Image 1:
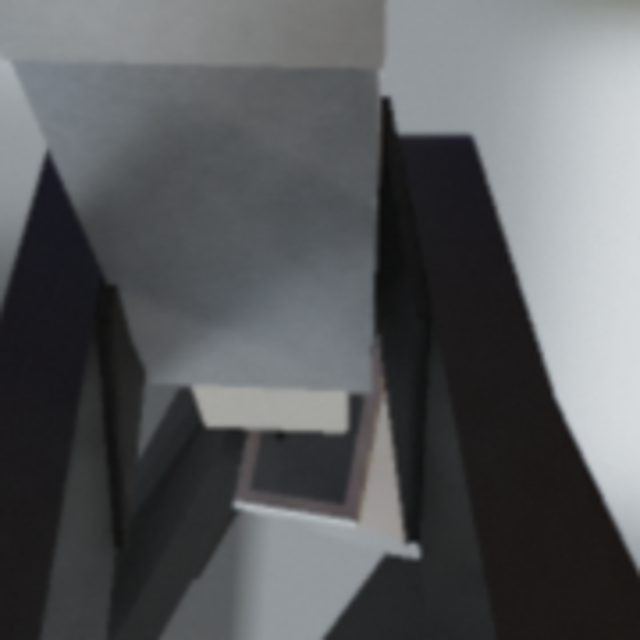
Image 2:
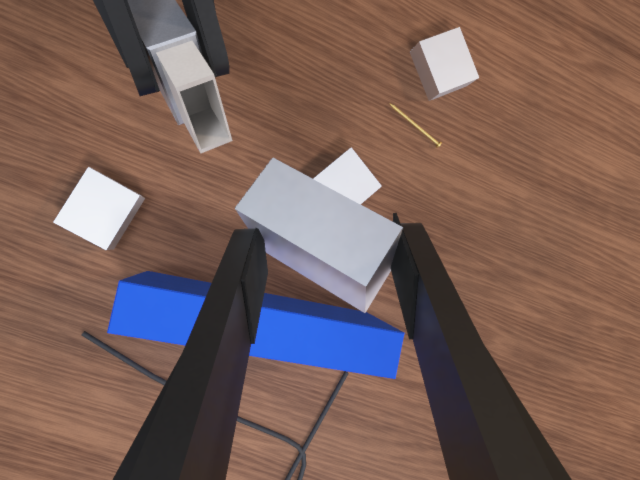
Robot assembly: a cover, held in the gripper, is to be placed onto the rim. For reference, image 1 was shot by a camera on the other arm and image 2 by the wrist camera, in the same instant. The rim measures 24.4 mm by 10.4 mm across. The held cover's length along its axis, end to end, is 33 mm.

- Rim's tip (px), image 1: (284, 275)
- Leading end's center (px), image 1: (320, 372)
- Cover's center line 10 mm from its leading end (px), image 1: (367, 394)
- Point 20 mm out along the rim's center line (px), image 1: (294, 353)
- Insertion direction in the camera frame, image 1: [-0.07, -0.39, -0.92]
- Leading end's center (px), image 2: (266, 208)
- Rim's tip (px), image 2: (206, 116)
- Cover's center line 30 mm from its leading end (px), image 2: (370, 269)
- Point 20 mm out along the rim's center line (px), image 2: (234, 164)
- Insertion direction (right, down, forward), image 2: [-0.48, -0.74, 0.47]
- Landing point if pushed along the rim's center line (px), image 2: (215, 122)
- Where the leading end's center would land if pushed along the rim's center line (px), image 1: (309, 241)
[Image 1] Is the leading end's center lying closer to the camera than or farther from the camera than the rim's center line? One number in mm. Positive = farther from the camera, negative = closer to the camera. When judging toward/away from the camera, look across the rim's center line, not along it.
3
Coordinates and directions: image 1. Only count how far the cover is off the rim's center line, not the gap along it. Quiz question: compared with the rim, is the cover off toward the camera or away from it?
Away from it
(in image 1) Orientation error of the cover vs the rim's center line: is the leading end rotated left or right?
Left
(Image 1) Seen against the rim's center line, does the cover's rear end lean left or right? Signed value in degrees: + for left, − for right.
-28
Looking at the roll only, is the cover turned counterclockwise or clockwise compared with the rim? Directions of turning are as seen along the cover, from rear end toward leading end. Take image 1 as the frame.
Counterclockwise
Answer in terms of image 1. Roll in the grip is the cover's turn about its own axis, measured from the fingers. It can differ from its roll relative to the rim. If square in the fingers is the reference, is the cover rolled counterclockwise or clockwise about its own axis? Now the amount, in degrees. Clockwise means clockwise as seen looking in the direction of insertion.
Counterclockwise, 6°
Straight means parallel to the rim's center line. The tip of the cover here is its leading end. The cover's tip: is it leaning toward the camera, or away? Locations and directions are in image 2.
toward
